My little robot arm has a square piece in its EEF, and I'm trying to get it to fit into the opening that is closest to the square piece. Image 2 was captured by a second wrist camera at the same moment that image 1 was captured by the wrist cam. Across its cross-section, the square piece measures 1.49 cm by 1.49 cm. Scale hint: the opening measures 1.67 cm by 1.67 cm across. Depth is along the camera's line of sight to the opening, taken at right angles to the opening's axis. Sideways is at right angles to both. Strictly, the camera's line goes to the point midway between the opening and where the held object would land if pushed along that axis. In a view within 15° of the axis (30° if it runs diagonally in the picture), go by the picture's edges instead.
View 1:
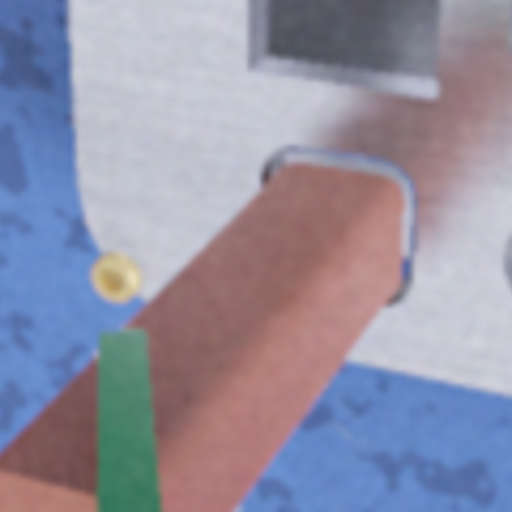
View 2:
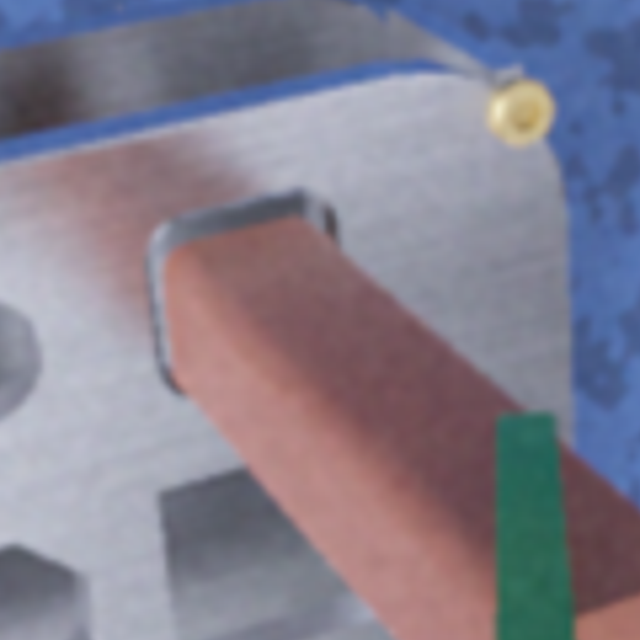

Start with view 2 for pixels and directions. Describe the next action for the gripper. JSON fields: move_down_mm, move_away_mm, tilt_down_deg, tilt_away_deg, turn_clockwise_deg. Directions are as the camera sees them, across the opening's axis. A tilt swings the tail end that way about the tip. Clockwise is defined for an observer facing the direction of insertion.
{"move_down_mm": -0.8, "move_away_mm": 0.0, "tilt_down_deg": 0, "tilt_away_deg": 0, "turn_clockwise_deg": 0}
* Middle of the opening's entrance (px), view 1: [336, 227]
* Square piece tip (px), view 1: [338, 228]
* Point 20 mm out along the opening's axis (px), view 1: [268, 305]
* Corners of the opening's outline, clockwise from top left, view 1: [268, 148], [410, 171], [404, 306], [267, 279]
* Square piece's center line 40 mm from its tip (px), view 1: [190, 403]
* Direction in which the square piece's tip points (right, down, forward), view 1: [0.45, -0.40, 0.80]
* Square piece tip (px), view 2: [246, 305]
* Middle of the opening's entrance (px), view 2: [248, 294]
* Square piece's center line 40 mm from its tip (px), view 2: [449, 509]
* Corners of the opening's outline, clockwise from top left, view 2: [149, 230], [326, 188], [340, 352], [170, 399]
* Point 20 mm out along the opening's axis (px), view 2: [340, 384]
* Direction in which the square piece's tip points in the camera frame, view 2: [-0.49, -0.36, 0.80]
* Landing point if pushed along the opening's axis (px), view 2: [242, 300]
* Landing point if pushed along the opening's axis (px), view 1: [342, 224]
